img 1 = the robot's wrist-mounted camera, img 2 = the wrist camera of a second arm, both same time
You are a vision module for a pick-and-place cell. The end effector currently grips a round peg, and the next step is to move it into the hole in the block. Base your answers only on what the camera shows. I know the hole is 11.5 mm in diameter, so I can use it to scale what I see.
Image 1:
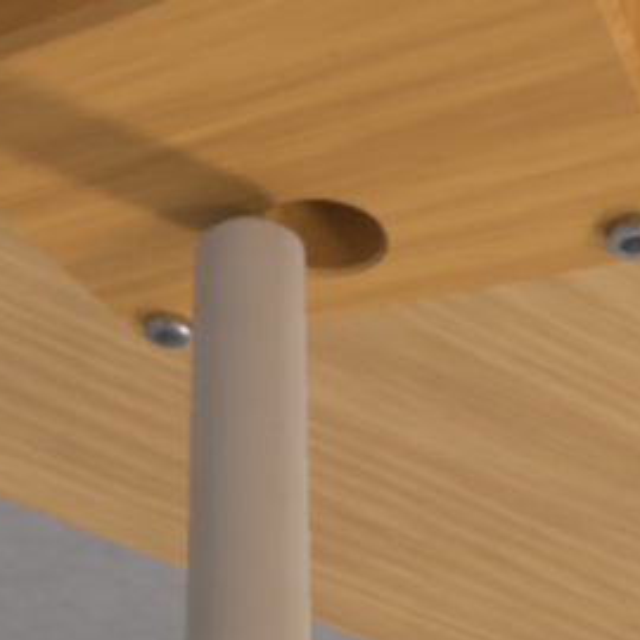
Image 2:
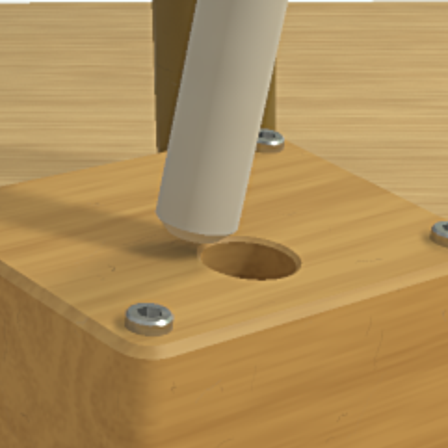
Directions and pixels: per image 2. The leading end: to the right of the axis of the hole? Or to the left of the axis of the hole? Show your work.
Leading end at [193, 232], hole at [249, 257]
Gap along the axis ≈ 2.0 mm
Pushed straight in, it lands at [192, 248]
Its miss has a component of 57.6 px to the left
Scale that way ≈ 8.39 px/mm
Offset = 57.6 / 8.39 = 6.9 mm
Answer: left
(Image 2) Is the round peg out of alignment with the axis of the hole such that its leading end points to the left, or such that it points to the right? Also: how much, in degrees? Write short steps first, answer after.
Leading end at [193, 232]
20 mm back along its center line: [228, 68]
If it were straight, that would be at [211, 69]
The difference has a component of 16.4 px to the right
At about 8.81 px/mm, that's 16.4 / 8.81 = 1.9 mm
Its tail end leans asin(1.9 / 20) = 5° that way, so its leading end points to the left
Answer: 5° left
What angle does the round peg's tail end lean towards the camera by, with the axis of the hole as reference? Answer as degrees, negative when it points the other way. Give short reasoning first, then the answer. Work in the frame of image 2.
If it were straight, the round peg would be seen about 67° from end-on
It's seen about 71° from end-on
Its tail end leans 71 - 67 = 4° further from the camera, so its leading end points nearer to the camera
Answer: -4
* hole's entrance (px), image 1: [321, 239]
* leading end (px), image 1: [248, 237]
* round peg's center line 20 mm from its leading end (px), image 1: [248, 432]
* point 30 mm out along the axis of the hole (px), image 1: [288, 540]
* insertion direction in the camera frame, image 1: [0.11, -0.94, 0.34]
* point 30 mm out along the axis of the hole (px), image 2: [280, 9]
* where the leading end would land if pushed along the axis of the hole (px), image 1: [251, 218]
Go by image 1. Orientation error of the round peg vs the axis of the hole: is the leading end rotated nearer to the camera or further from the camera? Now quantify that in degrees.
3° further
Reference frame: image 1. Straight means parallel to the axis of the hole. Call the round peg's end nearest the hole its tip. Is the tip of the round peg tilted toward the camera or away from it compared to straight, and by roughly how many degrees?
Away from the camera, 3°
